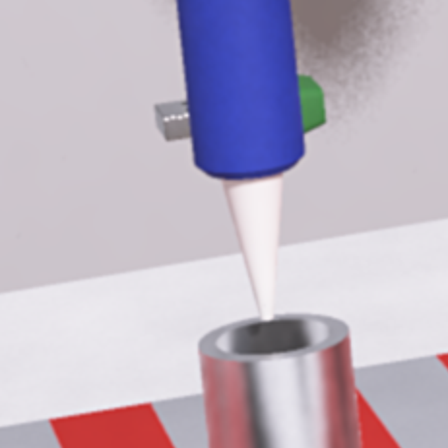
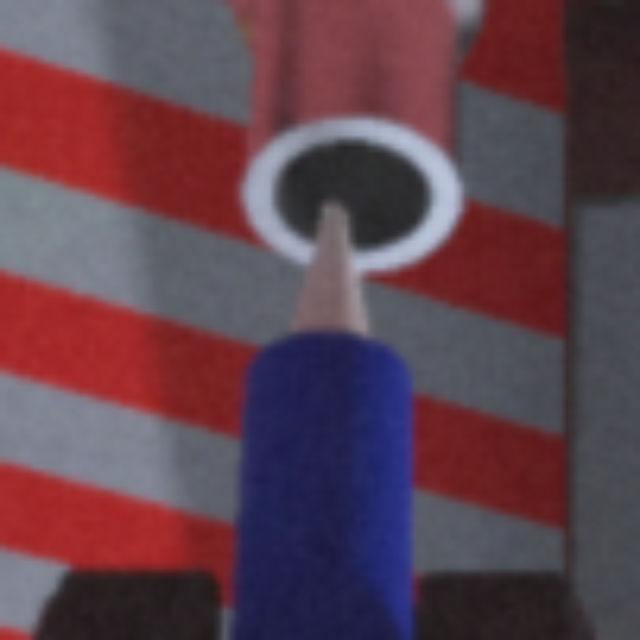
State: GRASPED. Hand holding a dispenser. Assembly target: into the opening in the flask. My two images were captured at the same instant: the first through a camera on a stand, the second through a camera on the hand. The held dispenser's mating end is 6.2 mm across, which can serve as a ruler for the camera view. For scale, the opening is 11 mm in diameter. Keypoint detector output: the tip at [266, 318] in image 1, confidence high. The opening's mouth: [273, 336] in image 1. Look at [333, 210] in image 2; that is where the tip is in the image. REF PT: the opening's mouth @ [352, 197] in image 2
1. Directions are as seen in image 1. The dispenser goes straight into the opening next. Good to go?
Yes. It's lined up and straight, so guide it straight in.
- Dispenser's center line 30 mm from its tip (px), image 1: [234, 14]
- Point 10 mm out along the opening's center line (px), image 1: [262, 236]
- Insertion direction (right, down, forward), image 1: [0.09, 0.97, 0.22]
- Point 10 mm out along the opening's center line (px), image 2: [349, 302]
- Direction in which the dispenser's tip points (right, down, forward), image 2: [-0.03, -0.74, 0.67]
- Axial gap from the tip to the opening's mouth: 1.6 mm
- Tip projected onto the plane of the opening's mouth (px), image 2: [334, 194]
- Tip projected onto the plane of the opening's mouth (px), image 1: [268, 333]
